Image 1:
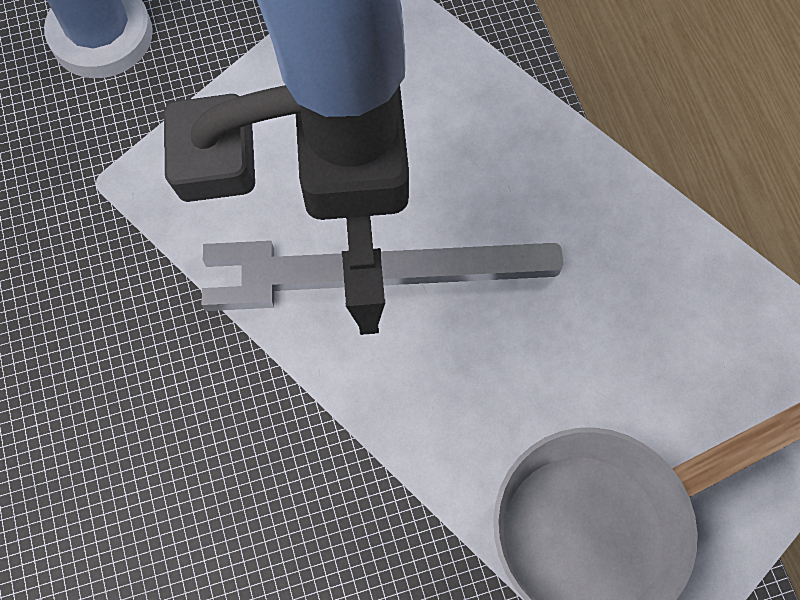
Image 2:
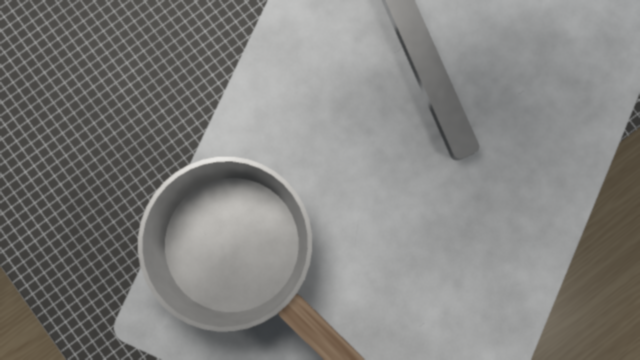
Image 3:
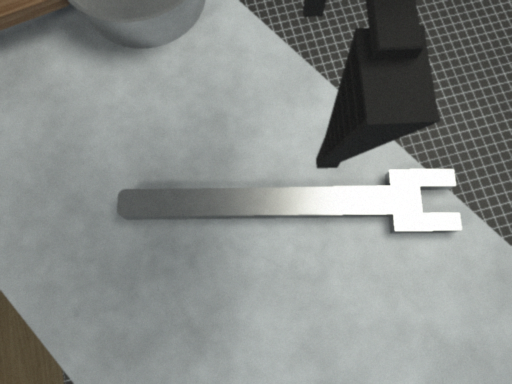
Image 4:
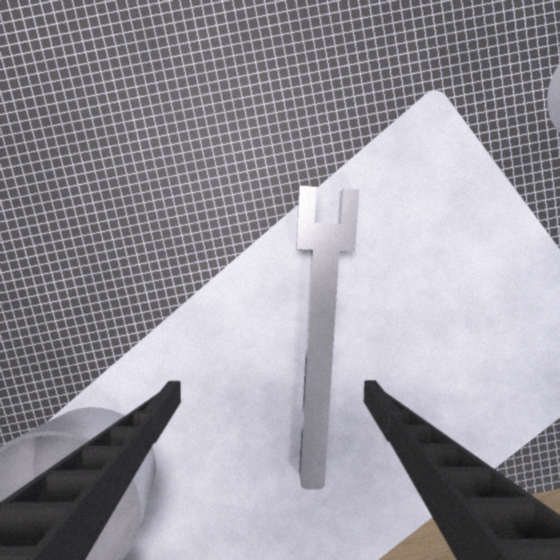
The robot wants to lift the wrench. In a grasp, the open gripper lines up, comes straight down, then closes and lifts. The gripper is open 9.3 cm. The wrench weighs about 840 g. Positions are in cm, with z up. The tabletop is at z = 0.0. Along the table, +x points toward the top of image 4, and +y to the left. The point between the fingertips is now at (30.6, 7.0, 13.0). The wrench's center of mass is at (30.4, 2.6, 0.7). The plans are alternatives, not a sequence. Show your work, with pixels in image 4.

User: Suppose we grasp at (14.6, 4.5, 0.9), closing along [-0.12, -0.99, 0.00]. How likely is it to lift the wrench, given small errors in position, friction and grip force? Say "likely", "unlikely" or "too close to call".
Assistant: Open fingertips: (251, 483) and (345, 492)
Their height above the table: 0.9 cm
Way in: clear.
The fingers overlap it by 0.4 cm from their tips.
They only catch its edge, so the first finger pushes it aside.
Answer: unlikely

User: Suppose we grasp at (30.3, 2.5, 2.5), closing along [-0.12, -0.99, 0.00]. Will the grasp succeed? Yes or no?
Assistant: Open fingertips: (272, 330) and (376, 342)
Their height above the table: 2.5 cm
Way in: clear.
Between the pads: nothing. They close 1.1 cm short of it.
Answer: No
